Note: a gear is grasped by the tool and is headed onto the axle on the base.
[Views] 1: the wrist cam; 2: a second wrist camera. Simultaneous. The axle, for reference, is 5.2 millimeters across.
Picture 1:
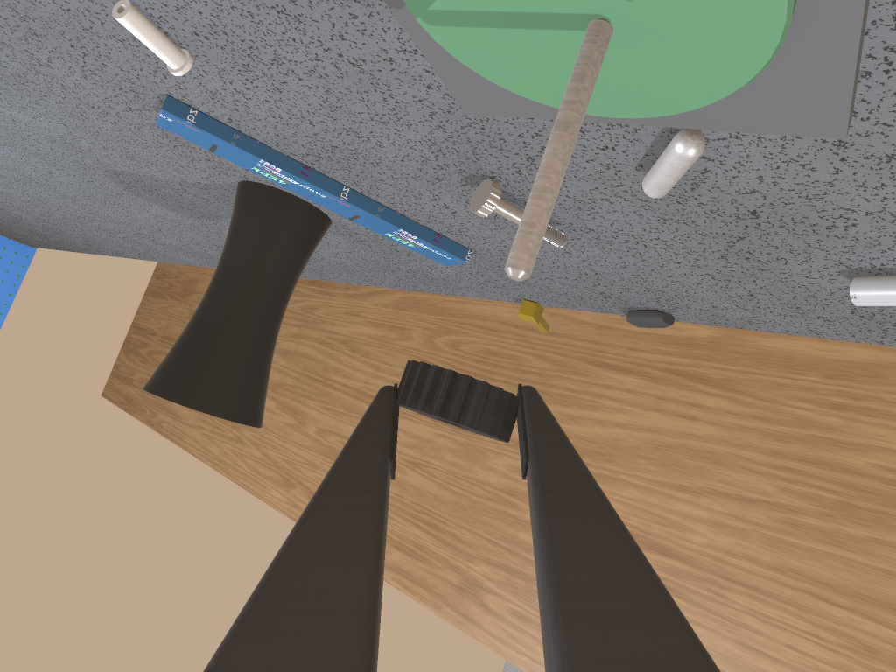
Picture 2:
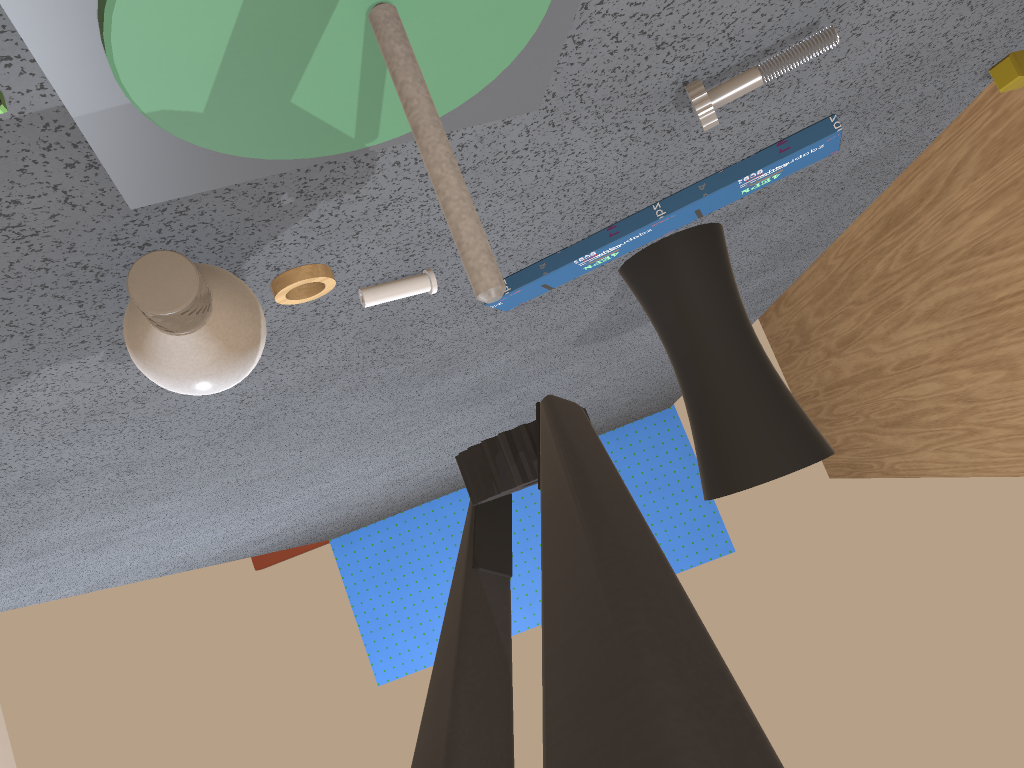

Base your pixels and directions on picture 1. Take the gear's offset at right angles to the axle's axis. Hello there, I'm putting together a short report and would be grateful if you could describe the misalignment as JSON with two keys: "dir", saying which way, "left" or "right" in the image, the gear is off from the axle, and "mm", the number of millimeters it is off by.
{"dir": "left", "mm": 2.7}
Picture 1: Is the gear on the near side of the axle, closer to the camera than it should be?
Yes
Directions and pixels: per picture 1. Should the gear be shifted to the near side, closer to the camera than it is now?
No
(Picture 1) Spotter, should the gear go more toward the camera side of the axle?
No
